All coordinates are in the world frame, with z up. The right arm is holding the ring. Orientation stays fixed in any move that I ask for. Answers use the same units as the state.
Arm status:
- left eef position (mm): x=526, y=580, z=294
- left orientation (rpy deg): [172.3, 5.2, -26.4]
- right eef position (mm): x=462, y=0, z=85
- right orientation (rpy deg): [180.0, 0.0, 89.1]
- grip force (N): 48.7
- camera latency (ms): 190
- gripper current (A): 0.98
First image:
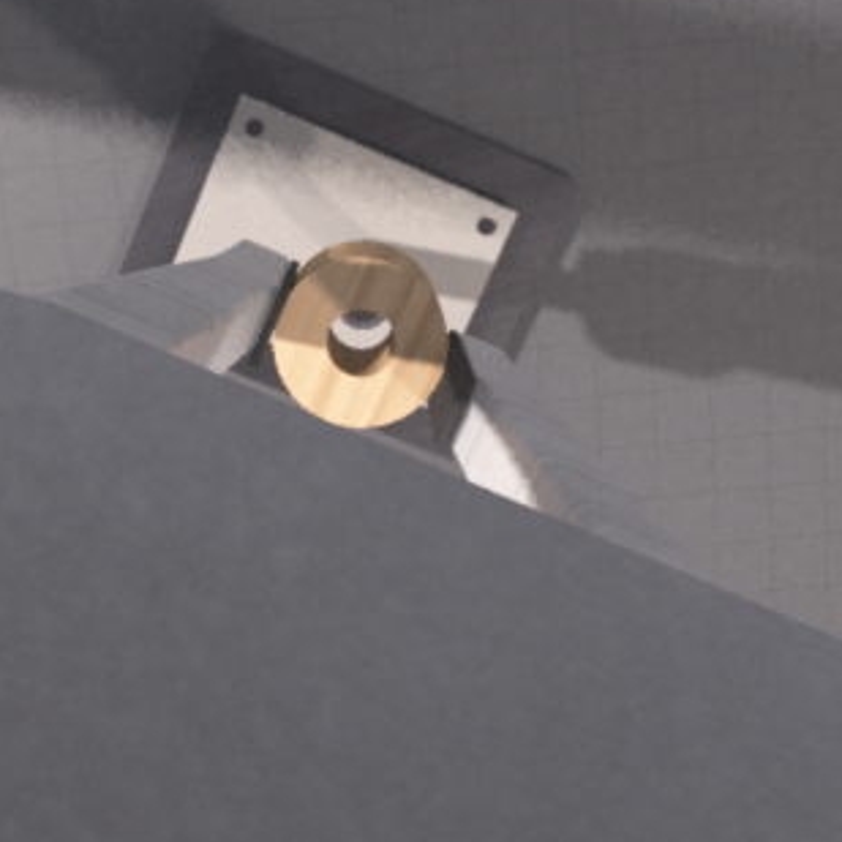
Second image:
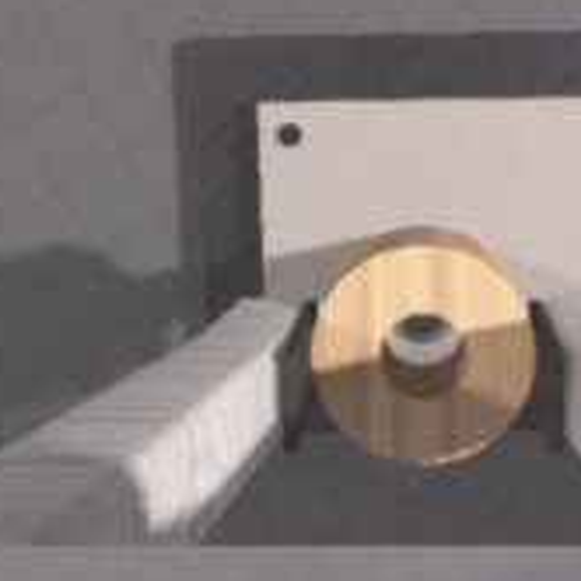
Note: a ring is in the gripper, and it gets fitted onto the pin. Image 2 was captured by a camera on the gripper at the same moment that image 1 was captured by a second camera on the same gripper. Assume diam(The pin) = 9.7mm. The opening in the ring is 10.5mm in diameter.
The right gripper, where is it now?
x=462, y=0, z=85
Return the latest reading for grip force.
48.7 N
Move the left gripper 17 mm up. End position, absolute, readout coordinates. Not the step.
x=526, y=580, z=311
